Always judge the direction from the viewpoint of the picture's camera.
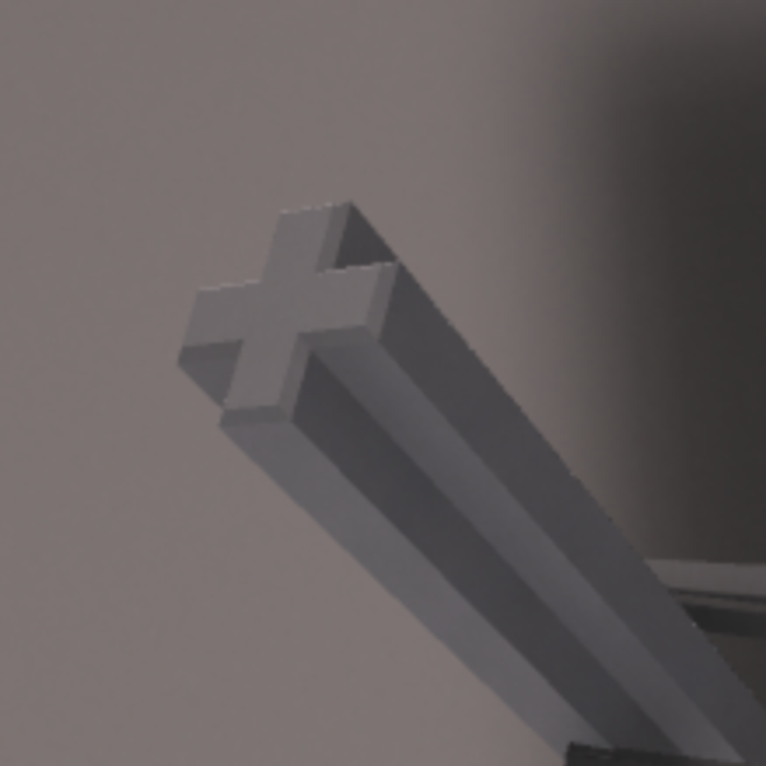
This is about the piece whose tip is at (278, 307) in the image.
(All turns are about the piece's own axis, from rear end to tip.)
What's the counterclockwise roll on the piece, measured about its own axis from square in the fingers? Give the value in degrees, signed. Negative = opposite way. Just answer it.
-15
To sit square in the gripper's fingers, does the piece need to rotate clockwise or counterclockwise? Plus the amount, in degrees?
counterclockwise, 15°
